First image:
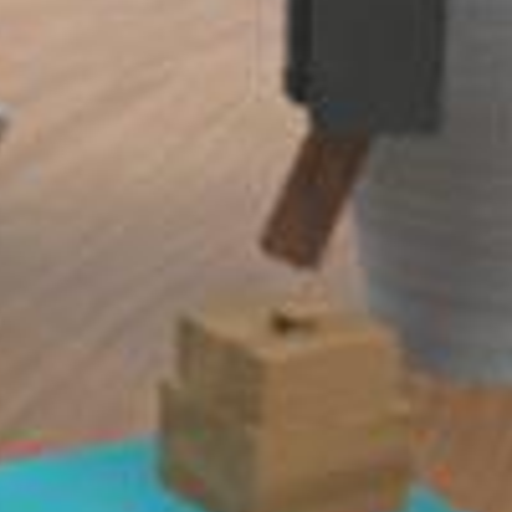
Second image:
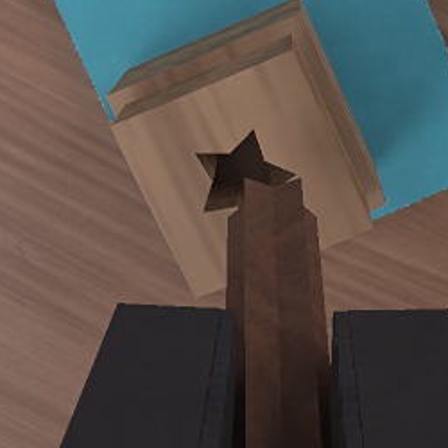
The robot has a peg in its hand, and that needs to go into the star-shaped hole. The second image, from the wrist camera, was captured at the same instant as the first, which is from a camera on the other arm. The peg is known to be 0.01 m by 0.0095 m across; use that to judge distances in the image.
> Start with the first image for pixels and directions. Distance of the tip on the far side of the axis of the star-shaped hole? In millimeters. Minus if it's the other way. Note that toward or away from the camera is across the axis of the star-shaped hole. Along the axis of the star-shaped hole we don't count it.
3.7
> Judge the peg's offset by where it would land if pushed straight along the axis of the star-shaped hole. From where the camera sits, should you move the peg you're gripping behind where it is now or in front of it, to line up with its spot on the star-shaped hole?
In front
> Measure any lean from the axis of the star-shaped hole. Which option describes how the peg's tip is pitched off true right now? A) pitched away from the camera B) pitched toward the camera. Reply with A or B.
B
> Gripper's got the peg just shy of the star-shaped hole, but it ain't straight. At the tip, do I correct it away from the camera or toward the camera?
Away
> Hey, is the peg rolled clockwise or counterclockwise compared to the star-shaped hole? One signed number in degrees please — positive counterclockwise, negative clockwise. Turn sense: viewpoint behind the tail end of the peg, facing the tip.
-25
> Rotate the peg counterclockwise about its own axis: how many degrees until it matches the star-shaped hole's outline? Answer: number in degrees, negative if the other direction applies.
25
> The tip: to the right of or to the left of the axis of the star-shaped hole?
Left
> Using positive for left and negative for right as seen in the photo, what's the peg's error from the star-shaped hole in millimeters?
+0.7 mm
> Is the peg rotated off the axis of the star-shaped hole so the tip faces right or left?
Left
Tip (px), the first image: [285, 260]
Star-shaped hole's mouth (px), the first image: [287, 324]
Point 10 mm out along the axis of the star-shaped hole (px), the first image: [289, 262]
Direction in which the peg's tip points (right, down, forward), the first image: [-0.36, 0.92, 0.16]
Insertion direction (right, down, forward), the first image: [0.00, 0.97, 0.22]
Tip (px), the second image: [272, 206]
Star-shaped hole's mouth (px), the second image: [242, 179]
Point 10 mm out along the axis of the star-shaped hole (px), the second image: [237, 207]
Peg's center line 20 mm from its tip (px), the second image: [277, 340]
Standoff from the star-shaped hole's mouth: 9.2 mm
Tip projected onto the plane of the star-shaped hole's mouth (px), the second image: [273, 180]
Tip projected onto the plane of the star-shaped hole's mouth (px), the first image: [283, 316]
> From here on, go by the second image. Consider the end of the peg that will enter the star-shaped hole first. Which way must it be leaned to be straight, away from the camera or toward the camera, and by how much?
Away from the camera, 21°
